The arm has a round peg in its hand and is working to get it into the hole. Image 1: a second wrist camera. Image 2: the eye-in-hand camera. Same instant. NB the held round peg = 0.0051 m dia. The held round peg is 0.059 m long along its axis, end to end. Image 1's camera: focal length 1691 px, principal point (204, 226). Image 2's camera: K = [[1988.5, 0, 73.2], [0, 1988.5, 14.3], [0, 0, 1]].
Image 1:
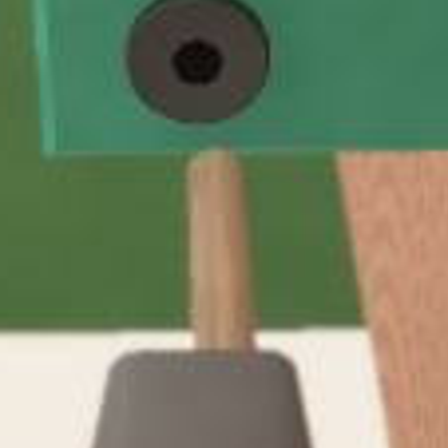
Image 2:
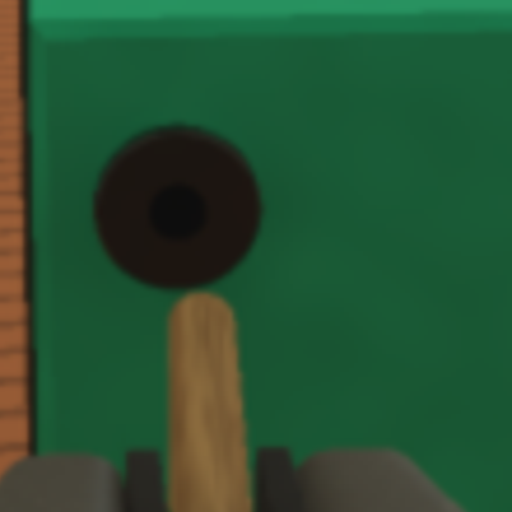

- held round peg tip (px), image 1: (215, 172)
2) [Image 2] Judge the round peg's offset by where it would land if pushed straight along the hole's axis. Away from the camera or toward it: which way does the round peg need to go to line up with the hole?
toward
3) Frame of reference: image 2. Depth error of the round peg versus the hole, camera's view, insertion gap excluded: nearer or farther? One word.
farther
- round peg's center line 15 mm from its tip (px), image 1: (220, 268)
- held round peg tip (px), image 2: (201, 323)
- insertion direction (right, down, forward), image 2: [-0.01, -0.21, 0.98]
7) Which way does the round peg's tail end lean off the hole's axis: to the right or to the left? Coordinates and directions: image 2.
left
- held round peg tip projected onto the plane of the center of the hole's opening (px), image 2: (183, 230)
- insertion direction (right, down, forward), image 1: [0.00, -0.53, 0.85]
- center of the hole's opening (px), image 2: (178, 212)
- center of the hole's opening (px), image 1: (197, 63)
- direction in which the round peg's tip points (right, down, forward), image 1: [-0.03, -0.58, 0.82]
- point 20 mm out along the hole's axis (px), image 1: (197, 158)
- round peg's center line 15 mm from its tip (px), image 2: (205, 404)
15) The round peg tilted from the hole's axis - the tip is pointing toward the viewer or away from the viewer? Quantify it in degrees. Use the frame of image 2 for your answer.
1° toward
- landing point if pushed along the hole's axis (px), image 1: (214, 59)
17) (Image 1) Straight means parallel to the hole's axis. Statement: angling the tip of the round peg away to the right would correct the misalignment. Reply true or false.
true
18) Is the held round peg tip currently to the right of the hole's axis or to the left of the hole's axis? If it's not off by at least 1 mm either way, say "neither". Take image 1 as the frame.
right
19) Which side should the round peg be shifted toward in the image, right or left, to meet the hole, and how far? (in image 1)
Left, 1.7 mm
